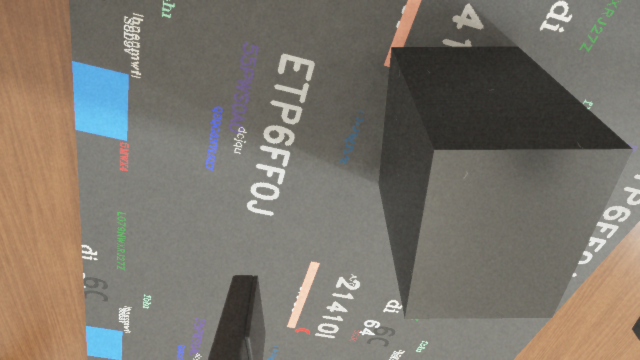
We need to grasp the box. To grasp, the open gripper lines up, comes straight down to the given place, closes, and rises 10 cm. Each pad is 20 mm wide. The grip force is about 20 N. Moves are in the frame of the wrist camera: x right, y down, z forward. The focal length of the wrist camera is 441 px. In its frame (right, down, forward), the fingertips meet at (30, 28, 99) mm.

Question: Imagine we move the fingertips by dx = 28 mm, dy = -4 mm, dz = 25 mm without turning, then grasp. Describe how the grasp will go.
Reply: The fingers miss it, and close on air.

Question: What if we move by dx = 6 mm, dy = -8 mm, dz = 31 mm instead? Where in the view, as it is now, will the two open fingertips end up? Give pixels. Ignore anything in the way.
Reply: (295, 248) and (590, 244)

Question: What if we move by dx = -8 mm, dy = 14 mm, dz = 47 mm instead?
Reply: (255, 307) and (517, 304)

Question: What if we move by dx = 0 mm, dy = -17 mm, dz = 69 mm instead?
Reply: (285, 210) and (514, 207)
